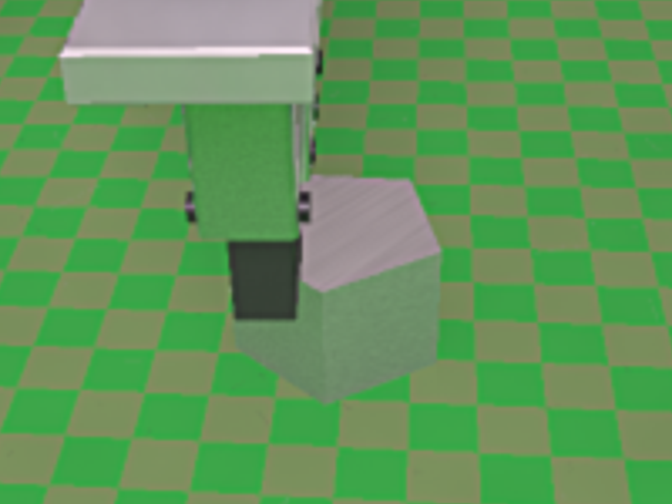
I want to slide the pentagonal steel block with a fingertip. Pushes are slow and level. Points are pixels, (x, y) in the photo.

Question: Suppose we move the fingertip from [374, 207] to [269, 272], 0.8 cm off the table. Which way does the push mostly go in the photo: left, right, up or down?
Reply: left

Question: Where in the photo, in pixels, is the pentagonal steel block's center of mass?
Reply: [338, 281]

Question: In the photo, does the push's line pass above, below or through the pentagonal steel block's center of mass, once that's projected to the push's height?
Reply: Above it

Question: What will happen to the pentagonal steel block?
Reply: It slides, and turns counterclockwise by about 30° (seen from above).
